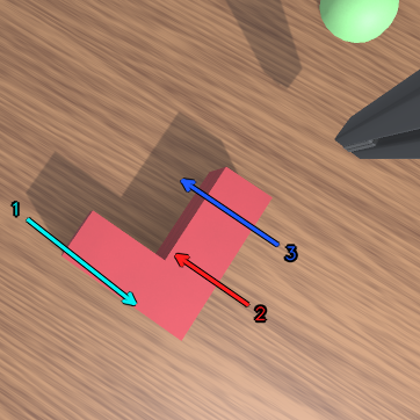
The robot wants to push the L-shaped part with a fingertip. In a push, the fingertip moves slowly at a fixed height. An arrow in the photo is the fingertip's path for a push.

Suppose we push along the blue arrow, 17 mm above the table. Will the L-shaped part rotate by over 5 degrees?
Yes
